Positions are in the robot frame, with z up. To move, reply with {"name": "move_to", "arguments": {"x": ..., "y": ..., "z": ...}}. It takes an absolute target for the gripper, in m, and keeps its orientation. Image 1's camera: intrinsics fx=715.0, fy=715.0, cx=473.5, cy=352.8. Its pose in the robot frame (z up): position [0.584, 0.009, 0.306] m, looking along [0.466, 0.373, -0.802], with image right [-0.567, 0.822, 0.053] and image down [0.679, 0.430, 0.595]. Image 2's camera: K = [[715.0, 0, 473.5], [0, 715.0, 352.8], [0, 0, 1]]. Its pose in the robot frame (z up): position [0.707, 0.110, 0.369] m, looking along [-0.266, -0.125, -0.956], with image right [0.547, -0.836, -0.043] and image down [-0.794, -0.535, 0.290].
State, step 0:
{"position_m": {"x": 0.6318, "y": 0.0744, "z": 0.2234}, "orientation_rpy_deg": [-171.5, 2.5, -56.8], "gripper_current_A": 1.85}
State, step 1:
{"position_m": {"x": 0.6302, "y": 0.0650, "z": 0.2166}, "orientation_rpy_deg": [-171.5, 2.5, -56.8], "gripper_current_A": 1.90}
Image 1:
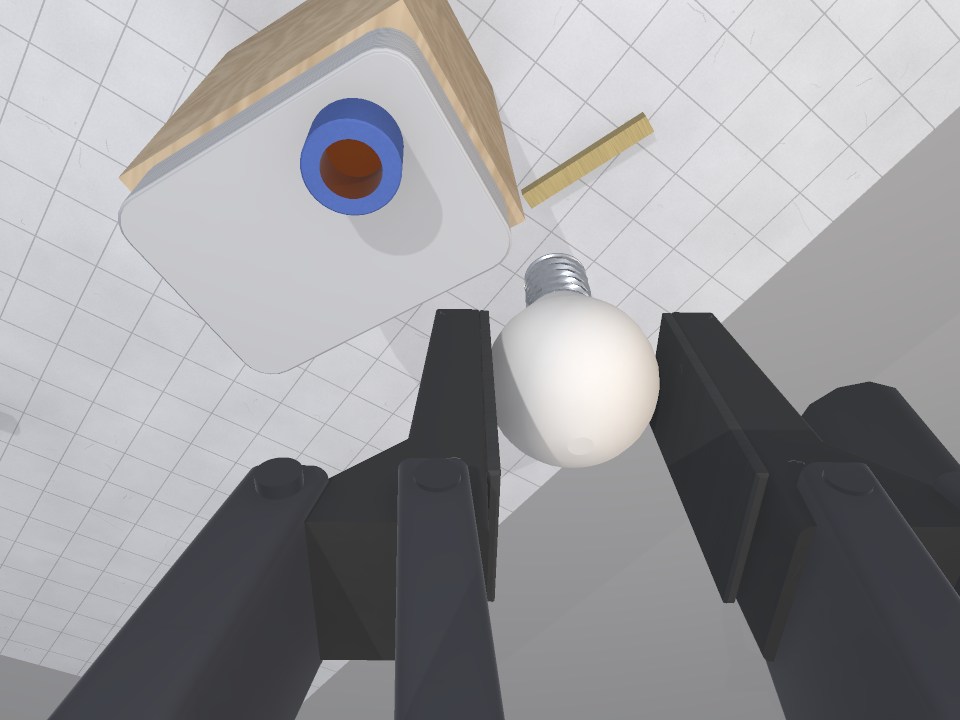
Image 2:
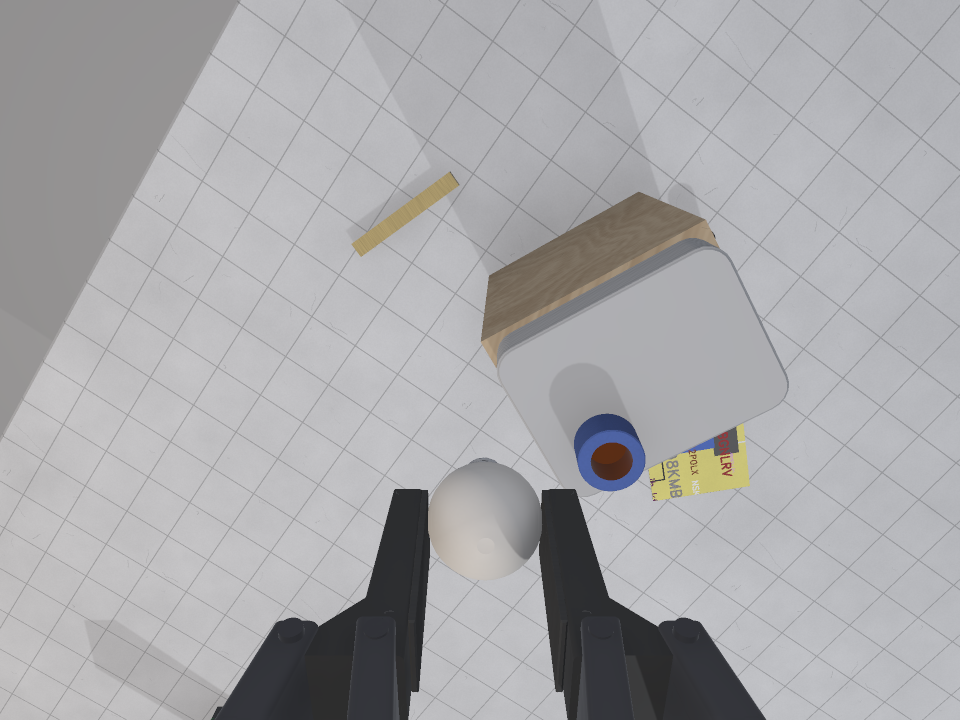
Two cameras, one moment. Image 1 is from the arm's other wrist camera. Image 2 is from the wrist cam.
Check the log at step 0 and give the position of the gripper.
{"x": 0.6318, "y": 0.0744, "z": 0.2234}
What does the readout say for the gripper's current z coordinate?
0.2166
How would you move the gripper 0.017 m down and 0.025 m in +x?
{"name": "move_to", "arguments": {"x": 0.6552, "y": 0.0650, "z": 0.1996}}
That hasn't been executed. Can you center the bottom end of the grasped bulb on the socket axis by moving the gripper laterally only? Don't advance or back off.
{"name": "move_to", "arguments": {"x": 0.6446, "y": 0.0269, "z": 0.2166}}
